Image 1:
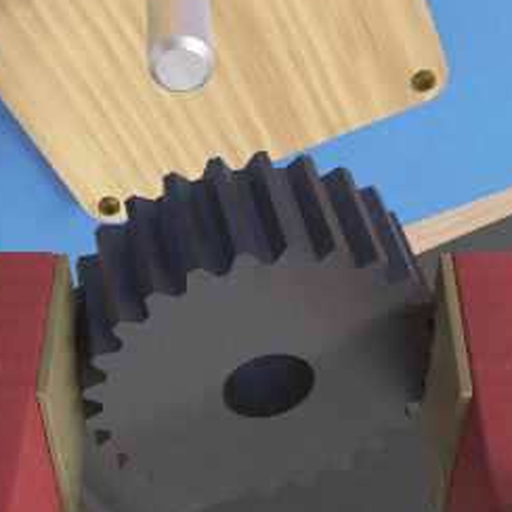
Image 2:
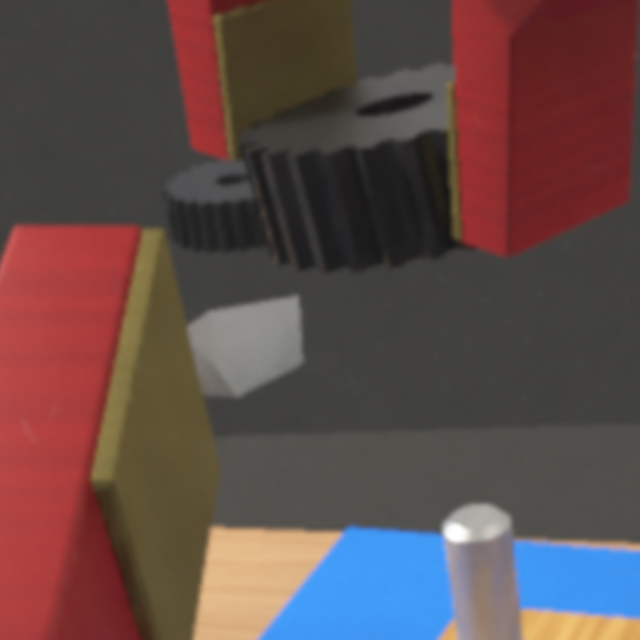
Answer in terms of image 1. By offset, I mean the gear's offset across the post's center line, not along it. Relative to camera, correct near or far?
Near
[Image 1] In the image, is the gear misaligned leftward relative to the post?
No
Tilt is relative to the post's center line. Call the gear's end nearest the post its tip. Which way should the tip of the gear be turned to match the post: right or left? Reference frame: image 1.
Right
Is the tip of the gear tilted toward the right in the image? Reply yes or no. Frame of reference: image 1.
no
